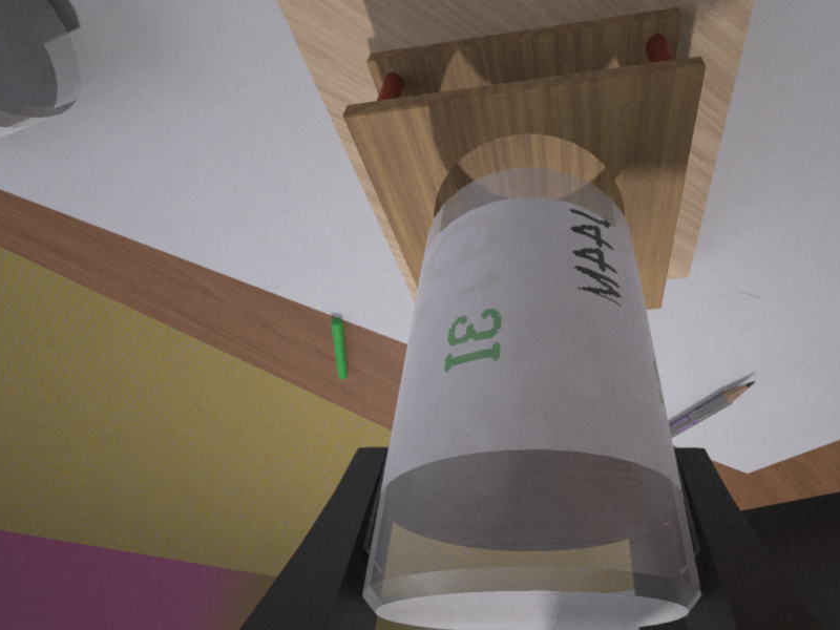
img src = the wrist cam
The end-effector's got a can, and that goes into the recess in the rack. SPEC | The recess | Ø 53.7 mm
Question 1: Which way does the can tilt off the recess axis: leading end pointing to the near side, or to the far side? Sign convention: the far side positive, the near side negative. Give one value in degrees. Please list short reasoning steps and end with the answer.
Leading end at (529, 261)
50 mm back along its center line: (530, 454)
If it were straight, that would be at (528, 453)
The difference has a component of 0.2 px to the far side
At about 2.5 px/mm, that's 0.2 / 2.5 = 0.1 mm
Its tail end leans asin(0.1 / 50) = 0° that way
So: 0

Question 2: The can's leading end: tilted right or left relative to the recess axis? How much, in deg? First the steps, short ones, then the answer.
Leading end at (529, 261)
50 mm back along its center line: (530, 454)
If it were straight, that would be at (528, 453)
The difference has a component of 1.6 px right
At about 5.7 px/mm, that's 1.6 / 5.7 = 0.3 mm
Its tail end leans asin(0.3 / 50) = 0° that way
So: 0°

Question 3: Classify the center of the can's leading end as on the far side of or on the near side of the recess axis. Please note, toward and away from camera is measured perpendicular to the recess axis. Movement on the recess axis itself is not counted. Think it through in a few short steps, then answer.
Leading end at (529, 261), recess at (529, 232)
Gap along the axis ≈ 24.9 mm
Pushed straight in, it lands at (529, 198)
Its miss has a component of 33.9 px to the near side
Scale that way ≈ 3.23 px/mm
Offset = 33.9 / 3.23 = 10.5 mm
So: Near side

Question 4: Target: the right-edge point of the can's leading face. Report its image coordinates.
(621, 261)

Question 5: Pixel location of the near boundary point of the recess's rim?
(529, 133)
